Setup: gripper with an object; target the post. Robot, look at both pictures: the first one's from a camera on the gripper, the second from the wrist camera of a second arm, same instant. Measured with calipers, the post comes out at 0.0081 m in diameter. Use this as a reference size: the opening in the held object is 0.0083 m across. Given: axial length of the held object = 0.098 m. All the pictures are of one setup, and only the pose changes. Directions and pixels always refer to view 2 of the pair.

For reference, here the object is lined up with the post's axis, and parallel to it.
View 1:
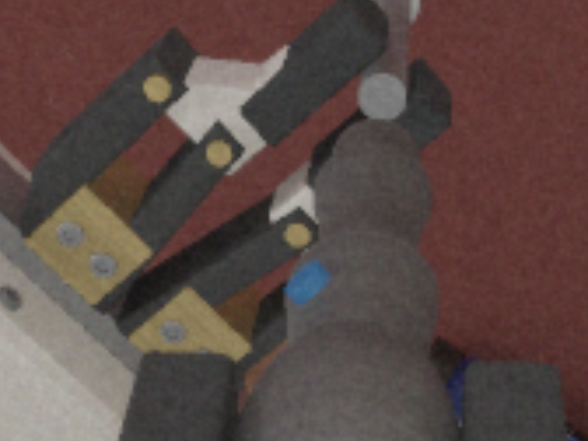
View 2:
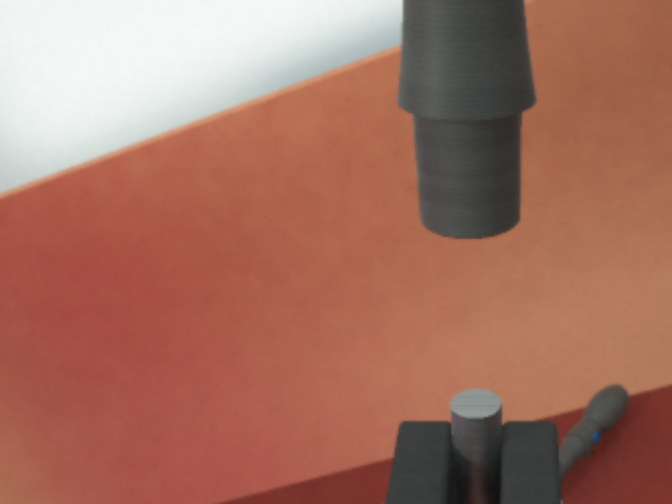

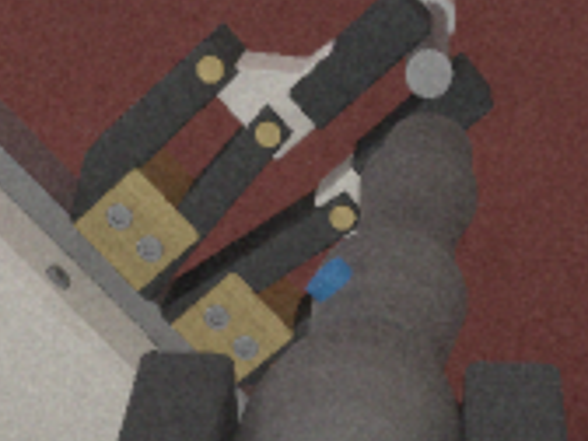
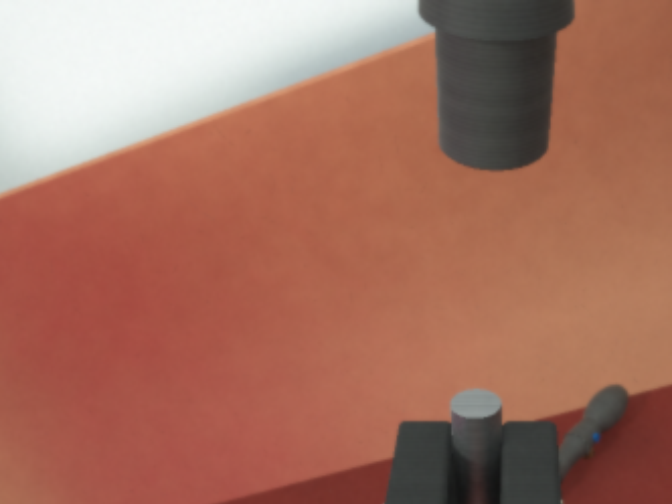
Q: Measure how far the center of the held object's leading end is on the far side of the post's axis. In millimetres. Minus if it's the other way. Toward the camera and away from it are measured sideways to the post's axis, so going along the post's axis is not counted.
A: -3.1

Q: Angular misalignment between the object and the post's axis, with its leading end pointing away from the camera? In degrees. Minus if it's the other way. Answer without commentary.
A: 9

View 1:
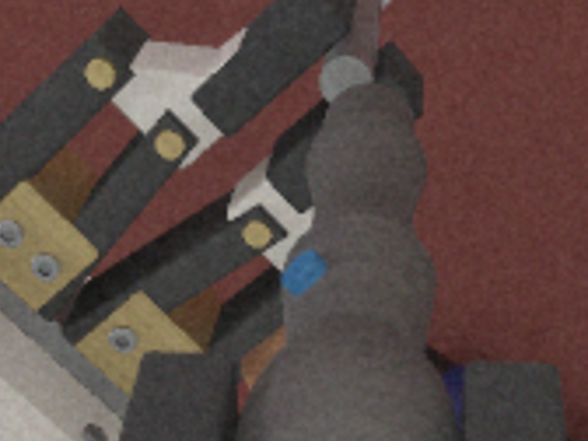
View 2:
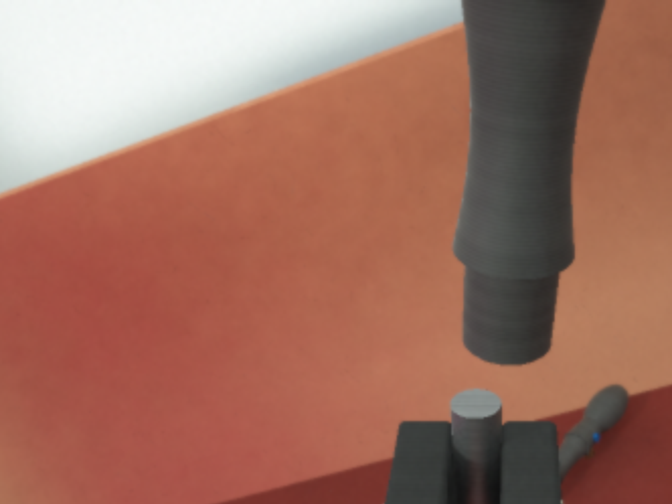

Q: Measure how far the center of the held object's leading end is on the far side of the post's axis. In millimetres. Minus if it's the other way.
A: 0.8

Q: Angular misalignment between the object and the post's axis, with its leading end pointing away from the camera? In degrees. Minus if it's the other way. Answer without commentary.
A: 2

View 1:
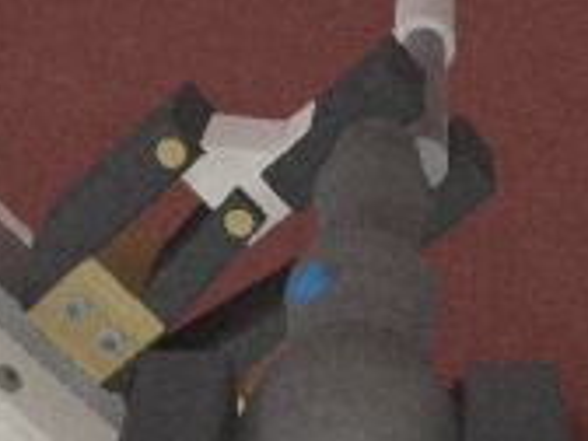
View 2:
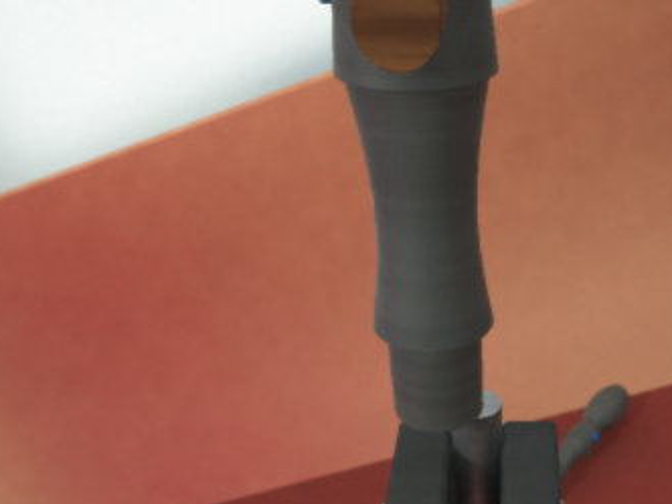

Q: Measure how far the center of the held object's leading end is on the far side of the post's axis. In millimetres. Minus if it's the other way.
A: -3.8

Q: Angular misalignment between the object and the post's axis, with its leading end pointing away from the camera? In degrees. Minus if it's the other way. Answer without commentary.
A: 0

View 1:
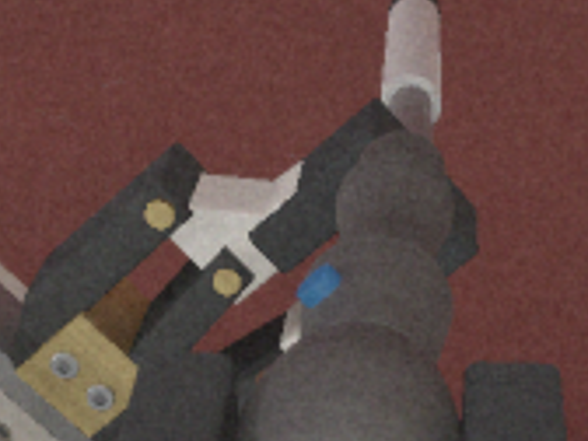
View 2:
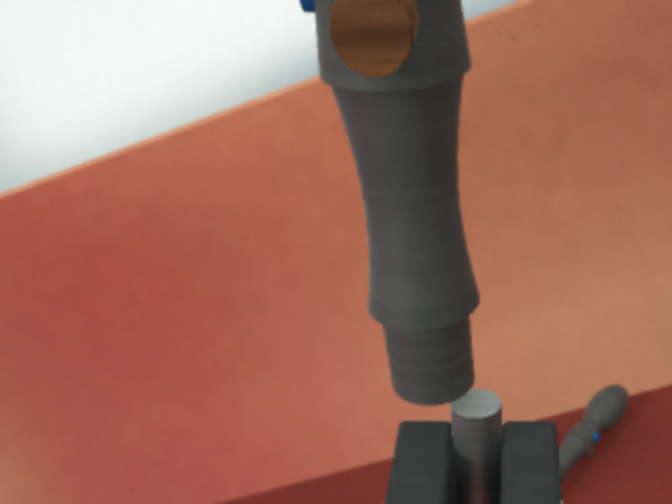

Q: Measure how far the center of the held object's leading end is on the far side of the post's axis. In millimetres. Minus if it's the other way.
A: 5.8

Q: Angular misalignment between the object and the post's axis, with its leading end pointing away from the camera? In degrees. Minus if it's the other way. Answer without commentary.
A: 1
